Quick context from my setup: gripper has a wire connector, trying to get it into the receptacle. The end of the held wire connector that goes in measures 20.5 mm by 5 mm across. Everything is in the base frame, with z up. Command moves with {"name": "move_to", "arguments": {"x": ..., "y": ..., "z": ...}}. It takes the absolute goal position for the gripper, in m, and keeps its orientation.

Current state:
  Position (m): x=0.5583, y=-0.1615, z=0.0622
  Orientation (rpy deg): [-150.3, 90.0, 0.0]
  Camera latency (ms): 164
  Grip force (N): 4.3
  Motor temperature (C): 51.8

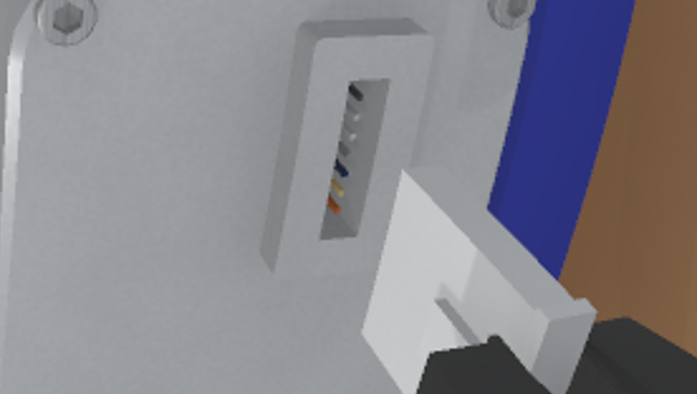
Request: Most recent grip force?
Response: 4.3 N

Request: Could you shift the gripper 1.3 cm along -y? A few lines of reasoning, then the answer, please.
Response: Now at x=0.5583, y=-0.1615, z=0.0622
Move by x=0.0000, y=-0.0130, z=0.0000
x: 0.5583 + 0.0000 = 0.5583
y: -0.1615 - 0.0130 = -0.1745
z: 0.0622 + 0.0000 = 0.0622
Answer: {"name": "move_to", "arguments": {"x": 0.5583, "y": -0.1745, "z": 0.0622}}
